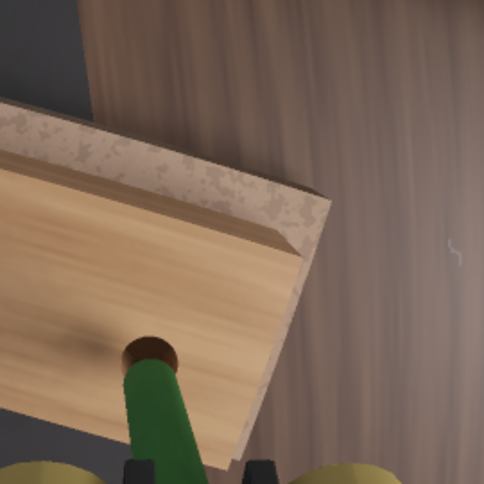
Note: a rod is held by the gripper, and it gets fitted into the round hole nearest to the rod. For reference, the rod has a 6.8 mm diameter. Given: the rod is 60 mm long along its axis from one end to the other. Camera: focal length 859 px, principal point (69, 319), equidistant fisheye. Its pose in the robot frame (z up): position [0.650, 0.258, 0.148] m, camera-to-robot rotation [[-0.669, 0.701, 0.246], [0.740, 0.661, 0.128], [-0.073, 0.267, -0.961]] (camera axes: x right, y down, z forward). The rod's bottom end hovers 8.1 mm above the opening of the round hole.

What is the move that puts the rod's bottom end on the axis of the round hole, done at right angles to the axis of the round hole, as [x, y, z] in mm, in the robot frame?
[-0.1, 0.0, 0.0]
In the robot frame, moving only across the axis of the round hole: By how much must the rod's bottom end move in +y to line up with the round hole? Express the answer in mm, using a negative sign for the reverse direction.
0.0
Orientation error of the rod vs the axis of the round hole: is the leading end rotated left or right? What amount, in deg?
left, 3.3°
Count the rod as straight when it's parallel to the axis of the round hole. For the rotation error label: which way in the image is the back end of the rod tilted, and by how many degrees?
Right, 3.3°
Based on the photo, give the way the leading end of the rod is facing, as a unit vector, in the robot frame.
[0.04, -0.04, -1.00]
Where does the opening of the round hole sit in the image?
(149, 363)
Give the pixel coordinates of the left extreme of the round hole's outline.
(120, 365)
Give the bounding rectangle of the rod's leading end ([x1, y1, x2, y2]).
[123, 359, 177, 409]
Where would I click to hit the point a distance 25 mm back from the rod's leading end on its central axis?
(168, 470)
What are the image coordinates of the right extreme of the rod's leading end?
(177, 382)
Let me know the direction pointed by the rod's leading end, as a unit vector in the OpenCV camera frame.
[0.02, -0.27, 0.96]
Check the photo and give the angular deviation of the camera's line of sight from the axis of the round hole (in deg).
18.5°
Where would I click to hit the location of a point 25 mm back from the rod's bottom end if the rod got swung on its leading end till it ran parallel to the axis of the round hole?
(153, 470)
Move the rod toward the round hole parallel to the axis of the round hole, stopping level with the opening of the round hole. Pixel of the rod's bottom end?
(149, 364)
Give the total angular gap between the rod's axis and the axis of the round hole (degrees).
3.3°
